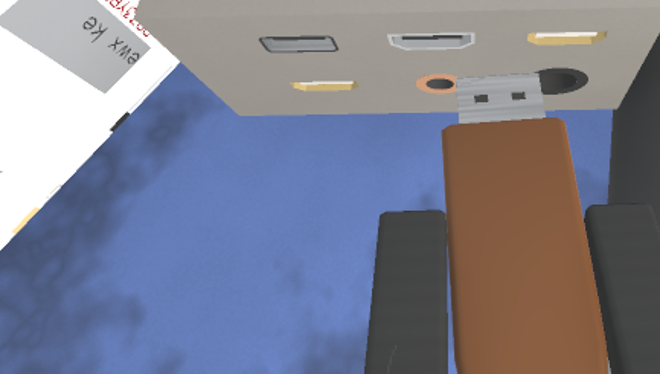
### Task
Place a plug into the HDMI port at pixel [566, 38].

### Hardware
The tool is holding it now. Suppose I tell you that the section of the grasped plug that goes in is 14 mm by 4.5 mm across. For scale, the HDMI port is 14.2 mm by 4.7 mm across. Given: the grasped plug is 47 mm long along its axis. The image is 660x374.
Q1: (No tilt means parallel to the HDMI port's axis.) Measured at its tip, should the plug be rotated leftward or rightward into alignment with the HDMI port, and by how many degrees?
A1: Rightward, 5°

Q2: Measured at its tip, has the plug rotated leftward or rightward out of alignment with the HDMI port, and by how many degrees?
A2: Leftward, 5°

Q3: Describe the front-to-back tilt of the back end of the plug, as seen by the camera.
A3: Leaning toward the camera

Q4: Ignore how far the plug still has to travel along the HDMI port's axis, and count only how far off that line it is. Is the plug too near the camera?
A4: Yes

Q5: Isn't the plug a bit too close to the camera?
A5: Yes

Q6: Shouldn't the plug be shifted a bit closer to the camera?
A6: No

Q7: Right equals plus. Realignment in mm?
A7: 12.8 mm
